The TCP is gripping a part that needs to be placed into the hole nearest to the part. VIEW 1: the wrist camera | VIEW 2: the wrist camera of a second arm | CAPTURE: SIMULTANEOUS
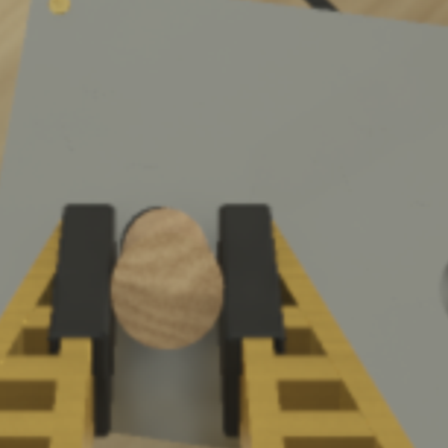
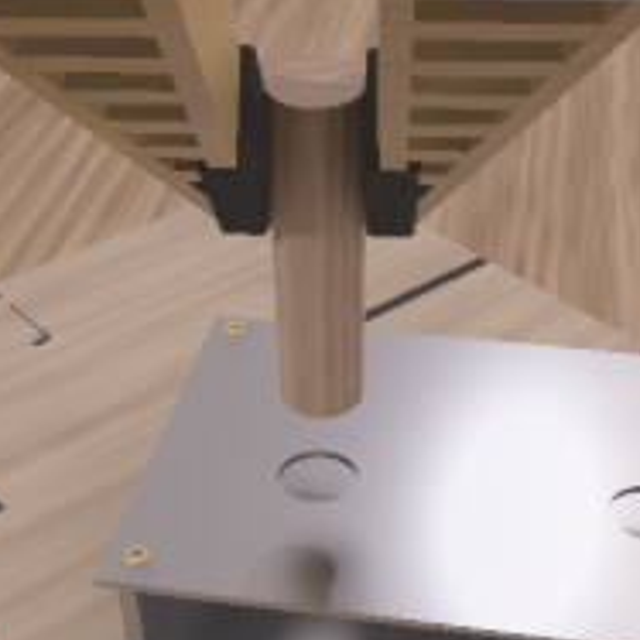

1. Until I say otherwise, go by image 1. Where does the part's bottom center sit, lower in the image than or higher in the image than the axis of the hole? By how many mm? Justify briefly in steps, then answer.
Bottom at (165, 251), hole at (159, 246)
Gap along the axis ≈ 19.2 mm
Pushed straight in, it lands at (165, 255)
Its miss has a component of 8.6 px toward the bottom of the picture
Scale that way ≈ 5.98 px/mm
Offset = 8.6 / 5.98 = 1.4 mm
Answer: Lower, 1.4 mm
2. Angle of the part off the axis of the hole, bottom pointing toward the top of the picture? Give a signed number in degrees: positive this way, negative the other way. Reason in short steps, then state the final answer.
Bottom at (165, 251)
50 mm back along its center line: (167, 286)
If it were straight, that would be at (164, 236)
The difference has a component of 50.2 px toward the bottom of the picture
At about 8.59 px/mm, that's 50.2 / 8.59 = 5.8 mm
Its rear end leans asin(5.8 / 50) = 7° that way, so its bottom points toward the top of the picture
Answer: 7
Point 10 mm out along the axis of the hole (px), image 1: (158, 244)
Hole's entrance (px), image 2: (317, 475)
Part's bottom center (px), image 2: (322, 389)
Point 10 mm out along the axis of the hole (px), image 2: (316, 429)
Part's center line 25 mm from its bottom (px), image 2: (319, 262)
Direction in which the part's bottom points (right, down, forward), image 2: [0.01, 0.66, 0.75]
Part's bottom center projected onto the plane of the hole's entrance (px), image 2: (323, 481)
